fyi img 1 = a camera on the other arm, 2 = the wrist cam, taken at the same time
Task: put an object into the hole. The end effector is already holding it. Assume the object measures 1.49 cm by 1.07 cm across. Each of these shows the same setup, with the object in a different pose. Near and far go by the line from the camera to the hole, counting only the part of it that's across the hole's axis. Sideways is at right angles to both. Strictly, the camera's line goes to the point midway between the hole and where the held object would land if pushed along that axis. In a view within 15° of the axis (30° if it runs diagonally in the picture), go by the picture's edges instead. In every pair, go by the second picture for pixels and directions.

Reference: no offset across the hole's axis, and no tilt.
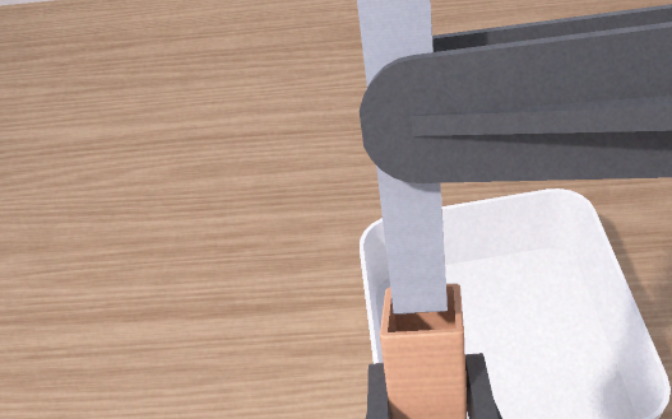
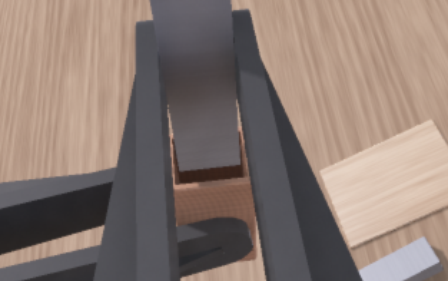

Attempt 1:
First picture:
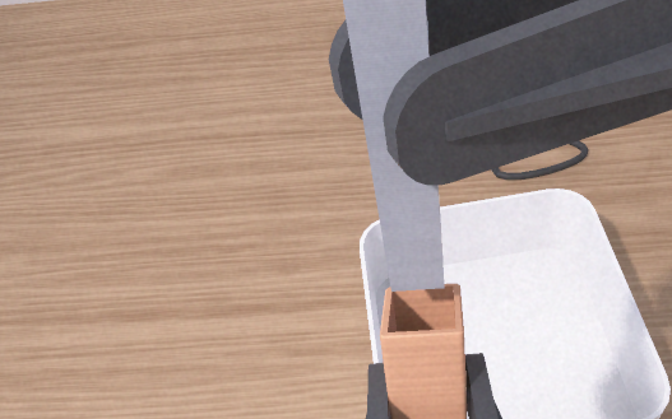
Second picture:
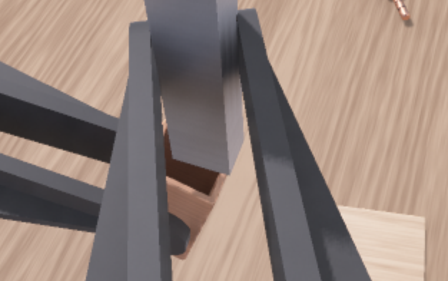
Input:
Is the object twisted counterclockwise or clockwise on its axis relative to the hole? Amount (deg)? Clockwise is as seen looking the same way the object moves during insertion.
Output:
0°
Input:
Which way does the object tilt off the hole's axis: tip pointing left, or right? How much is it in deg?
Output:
17° right
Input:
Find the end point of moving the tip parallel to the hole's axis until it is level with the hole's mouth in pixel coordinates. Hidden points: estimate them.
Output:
x=202, y=164
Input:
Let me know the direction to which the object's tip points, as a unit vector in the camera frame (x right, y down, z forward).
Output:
[0.09, 0.70, 0.71]

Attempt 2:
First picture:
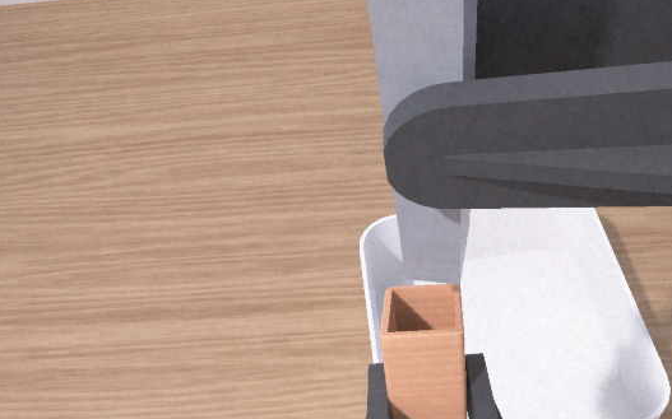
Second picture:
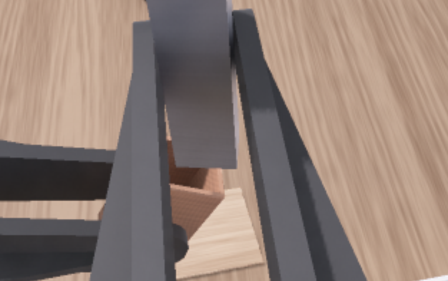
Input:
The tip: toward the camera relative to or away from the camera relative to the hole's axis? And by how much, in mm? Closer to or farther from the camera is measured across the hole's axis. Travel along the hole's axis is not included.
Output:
3.5 mm toward
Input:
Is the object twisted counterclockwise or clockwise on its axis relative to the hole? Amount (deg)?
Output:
10° clockwise
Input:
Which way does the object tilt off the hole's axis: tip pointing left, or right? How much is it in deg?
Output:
23° right
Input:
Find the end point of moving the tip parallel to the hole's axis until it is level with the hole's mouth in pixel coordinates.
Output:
x=187, y=178
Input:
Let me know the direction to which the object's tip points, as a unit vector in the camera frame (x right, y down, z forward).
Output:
[0.09, 0.70, 0.71]

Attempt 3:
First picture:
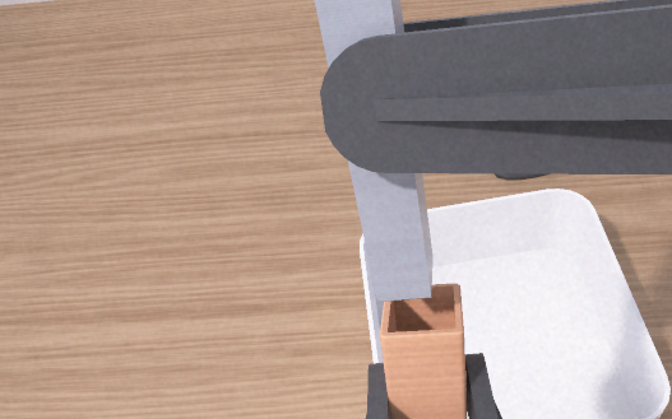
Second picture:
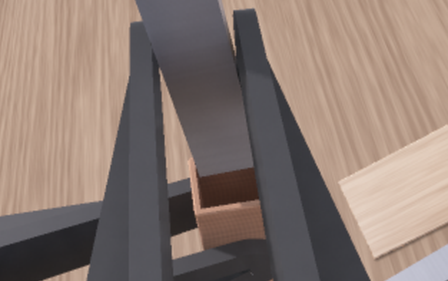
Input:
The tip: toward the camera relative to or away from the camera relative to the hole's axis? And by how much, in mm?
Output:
2.7 mm away
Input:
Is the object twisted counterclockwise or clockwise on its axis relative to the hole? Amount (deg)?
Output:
2° clockwise
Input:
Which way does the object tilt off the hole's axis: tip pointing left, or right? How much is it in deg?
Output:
5° right
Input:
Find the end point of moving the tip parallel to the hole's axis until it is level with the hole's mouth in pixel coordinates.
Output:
x=230, y=169
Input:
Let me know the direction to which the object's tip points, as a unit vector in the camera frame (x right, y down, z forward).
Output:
[0.23, 0.72, 0.65]

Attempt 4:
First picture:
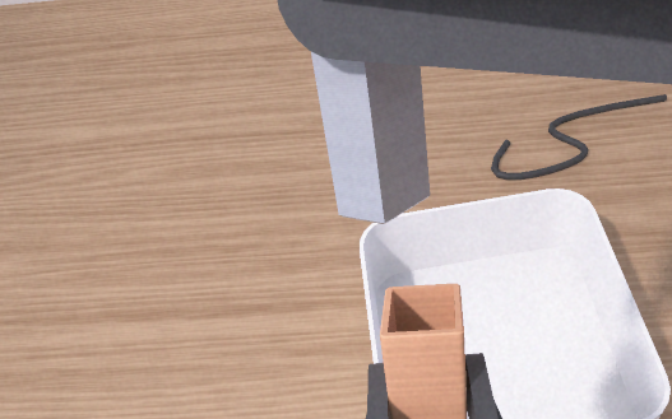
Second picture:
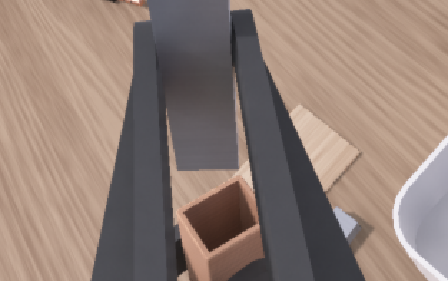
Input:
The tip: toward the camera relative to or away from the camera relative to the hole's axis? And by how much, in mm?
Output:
4.7 mm away
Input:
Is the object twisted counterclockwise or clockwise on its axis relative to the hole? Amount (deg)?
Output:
33° clockwise
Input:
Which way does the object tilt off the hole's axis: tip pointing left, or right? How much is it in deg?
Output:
0°
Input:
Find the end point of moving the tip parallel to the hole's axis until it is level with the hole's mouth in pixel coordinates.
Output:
x=213, y=199
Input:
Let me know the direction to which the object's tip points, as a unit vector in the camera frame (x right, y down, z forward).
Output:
[0.09, 0.72, 0.69]

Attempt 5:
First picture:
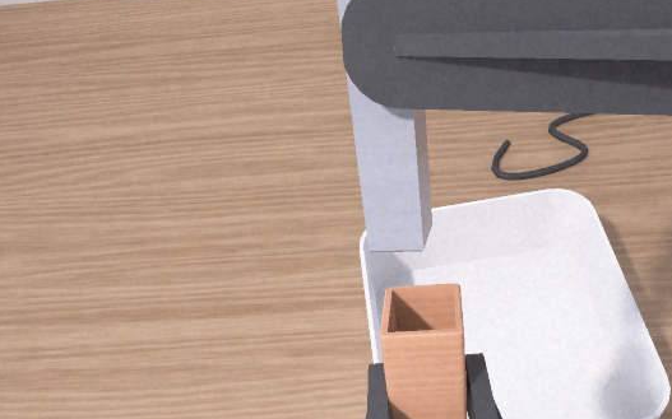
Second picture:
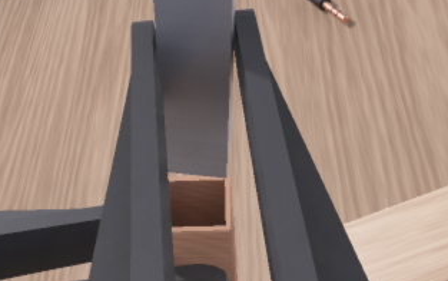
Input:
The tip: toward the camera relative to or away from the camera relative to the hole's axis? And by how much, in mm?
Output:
2.6 mm away
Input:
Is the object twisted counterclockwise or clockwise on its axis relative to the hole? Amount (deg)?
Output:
6° clockwise
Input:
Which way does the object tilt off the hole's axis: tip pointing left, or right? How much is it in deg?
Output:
4° left
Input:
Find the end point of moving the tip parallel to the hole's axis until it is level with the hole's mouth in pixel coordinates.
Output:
x=202, y=192
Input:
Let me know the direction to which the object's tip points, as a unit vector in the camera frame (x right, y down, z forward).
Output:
[0.02, 0.75, 0.66]
